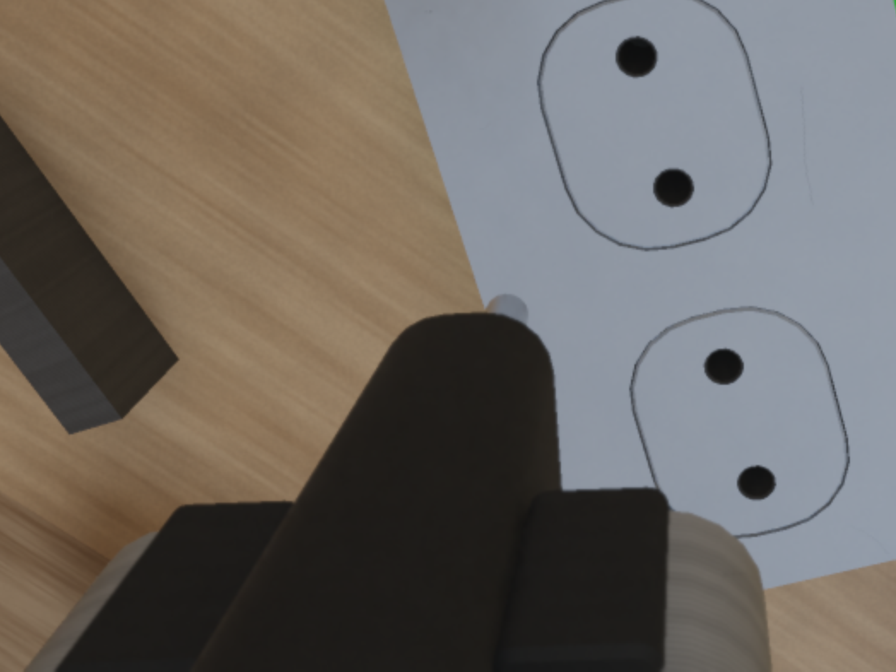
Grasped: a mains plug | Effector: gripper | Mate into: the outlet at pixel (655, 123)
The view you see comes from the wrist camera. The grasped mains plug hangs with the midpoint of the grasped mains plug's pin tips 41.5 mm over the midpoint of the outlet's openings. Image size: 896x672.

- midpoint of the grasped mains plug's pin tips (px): (514, 401)
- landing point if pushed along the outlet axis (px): (560, 249)
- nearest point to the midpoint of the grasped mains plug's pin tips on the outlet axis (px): (642, 233)
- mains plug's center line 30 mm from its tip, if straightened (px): (452, 602)

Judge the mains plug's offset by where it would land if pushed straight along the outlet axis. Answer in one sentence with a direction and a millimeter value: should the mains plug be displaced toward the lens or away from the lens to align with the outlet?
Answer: It should be displaced 20.7 mm toward the lens.

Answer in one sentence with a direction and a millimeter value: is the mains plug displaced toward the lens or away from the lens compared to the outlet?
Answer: It is displaced 20.7 mm away from the lens.

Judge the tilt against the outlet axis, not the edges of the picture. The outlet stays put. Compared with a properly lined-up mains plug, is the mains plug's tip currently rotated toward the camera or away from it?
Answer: The tip is rotated 3.7° away from the camera.

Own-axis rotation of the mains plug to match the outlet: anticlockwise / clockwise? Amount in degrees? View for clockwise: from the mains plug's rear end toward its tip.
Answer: anticlockwise, 12.2°

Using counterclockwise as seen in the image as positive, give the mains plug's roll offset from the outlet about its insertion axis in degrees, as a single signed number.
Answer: -12.2

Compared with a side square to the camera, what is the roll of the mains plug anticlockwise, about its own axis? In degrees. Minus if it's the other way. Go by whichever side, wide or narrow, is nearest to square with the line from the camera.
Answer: 19.8

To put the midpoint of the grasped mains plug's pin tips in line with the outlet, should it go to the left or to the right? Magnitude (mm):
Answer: right, 8.8 mm

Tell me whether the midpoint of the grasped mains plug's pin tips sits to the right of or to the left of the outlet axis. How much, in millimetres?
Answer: left, 8.8 mm
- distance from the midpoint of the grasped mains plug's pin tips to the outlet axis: 22.5 mm
